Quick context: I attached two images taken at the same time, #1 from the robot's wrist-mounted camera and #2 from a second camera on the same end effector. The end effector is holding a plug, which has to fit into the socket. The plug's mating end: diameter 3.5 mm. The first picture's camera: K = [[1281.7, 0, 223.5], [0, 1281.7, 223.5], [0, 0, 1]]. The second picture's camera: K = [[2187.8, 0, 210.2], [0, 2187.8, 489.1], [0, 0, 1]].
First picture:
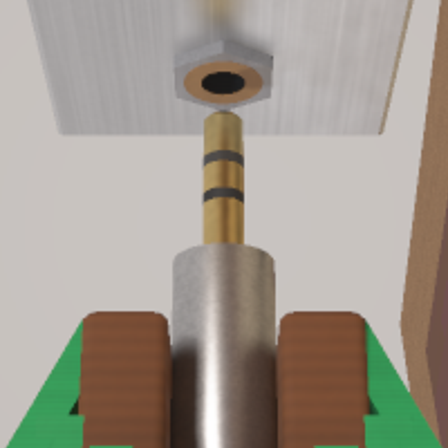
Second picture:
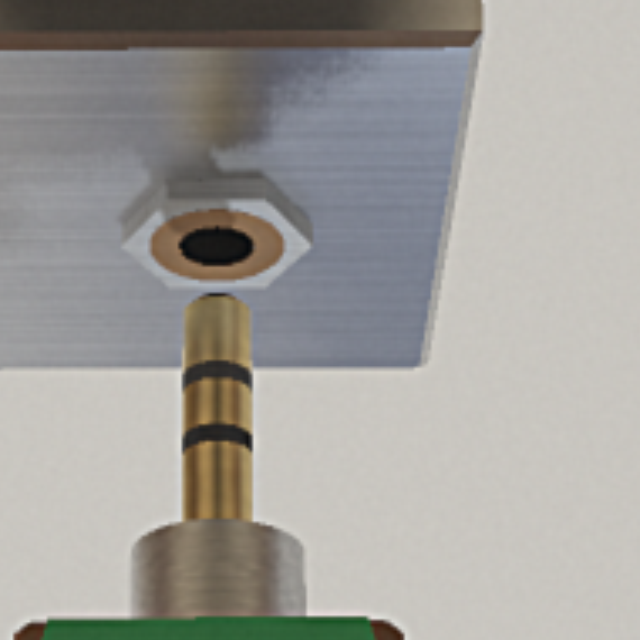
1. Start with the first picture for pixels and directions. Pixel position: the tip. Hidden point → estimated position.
[223, 117]
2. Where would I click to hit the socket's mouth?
[223, 83]
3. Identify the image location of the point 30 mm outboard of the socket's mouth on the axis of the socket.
[223, 408]
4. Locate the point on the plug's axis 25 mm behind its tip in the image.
[224, 391]
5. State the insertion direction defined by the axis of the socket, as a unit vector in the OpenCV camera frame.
[0.00, -0.90, 0.43]
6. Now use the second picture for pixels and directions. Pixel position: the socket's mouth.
[217, 246]
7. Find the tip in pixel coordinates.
[217, 304]
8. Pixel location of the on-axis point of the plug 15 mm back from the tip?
[217, 573]
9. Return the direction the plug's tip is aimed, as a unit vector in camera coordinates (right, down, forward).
[0.00, -0.90, 0.43]
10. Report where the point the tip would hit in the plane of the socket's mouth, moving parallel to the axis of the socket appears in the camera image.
[217, 246]
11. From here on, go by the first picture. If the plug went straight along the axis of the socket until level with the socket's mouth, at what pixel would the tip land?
[223, 83]
